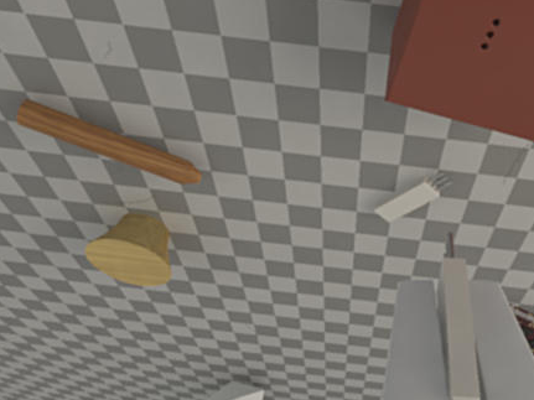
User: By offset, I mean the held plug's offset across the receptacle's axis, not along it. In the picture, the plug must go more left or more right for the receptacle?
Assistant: More right

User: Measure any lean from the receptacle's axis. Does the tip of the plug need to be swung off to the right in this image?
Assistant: Yes.

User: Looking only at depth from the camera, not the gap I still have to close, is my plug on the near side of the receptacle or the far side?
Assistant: It's on the far side.

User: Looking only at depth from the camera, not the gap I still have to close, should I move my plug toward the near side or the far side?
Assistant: Toward the near side.

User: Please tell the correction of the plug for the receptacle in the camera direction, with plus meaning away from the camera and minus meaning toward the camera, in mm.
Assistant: -13.1 mm

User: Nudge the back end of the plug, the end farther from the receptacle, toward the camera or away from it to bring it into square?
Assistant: Away from it

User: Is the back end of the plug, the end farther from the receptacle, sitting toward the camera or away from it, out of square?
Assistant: Toward the camera

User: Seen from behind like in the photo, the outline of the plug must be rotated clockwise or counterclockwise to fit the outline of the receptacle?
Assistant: clockwise

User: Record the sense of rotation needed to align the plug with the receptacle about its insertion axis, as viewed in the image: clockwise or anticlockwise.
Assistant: clockwise
